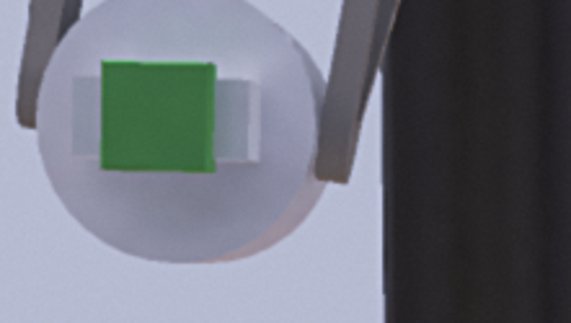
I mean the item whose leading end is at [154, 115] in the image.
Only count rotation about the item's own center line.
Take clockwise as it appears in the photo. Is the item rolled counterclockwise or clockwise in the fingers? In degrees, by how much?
9° counterclockwise
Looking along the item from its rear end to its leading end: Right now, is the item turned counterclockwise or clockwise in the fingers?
clockwise
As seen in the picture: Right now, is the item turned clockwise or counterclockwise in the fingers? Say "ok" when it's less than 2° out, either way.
counterclockwise
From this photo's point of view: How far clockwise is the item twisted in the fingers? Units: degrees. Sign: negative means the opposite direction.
-9
